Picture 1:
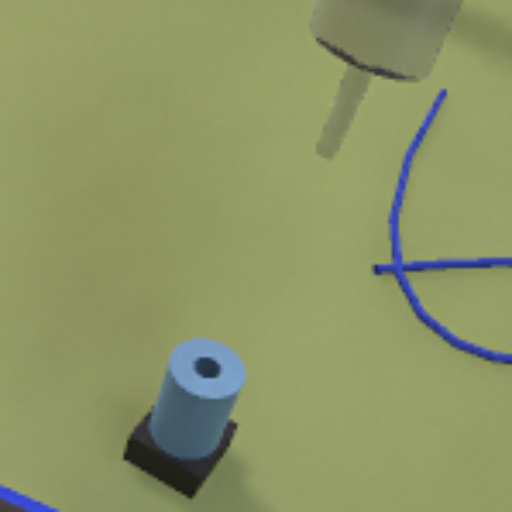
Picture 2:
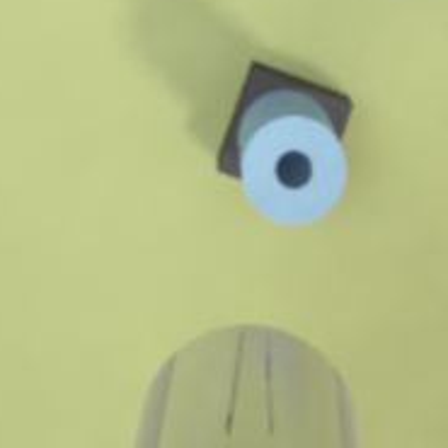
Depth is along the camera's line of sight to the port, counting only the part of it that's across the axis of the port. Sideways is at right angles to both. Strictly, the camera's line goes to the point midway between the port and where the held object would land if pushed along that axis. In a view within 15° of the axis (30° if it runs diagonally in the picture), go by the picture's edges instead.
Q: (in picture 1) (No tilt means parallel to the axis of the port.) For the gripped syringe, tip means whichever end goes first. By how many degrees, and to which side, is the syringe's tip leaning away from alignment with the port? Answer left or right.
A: 3 degrees, left
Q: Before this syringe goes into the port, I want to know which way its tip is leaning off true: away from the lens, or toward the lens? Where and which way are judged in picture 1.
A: Toward the lens
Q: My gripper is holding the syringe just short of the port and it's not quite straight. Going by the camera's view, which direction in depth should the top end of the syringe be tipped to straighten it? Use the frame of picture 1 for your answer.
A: Toward the camera
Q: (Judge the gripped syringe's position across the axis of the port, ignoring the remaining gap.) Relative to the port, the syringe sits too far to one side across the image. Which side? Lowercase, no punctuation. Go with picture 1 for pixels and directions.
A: right
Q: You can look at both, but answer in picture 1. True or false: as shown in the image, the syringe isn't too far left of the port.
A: True
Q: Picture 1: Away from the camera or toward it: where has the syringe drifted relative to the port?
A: Away from it
